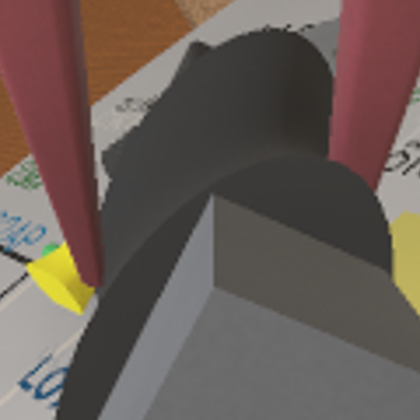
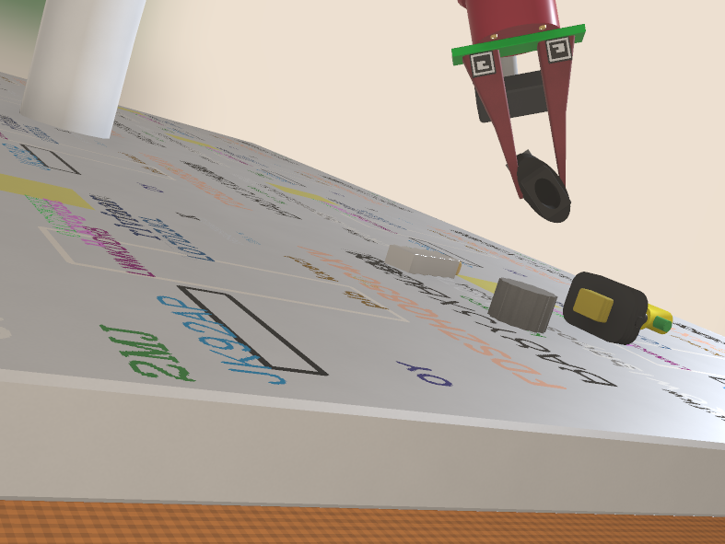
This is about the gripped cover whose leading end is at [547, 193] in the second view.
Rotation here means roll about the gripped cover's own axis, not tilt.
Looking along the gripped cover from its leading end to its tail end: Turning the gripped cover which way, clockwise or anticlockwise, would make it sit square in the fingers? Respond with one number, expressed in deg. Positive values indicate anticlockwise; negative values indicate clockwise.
-26
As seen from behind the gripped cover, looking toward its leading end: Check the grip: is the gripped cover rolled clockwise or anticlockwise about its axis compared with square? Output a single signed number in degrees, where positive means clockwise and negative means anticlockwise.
26
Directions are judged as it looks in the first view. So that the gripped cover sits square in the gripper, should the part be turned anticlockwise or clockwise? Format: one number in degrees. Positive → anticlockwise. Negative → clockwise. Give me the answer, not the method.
26
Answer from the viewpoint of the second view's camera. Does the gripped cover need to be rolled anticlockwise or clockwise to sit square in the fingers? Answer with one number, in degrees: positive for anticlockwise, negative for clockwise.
-26
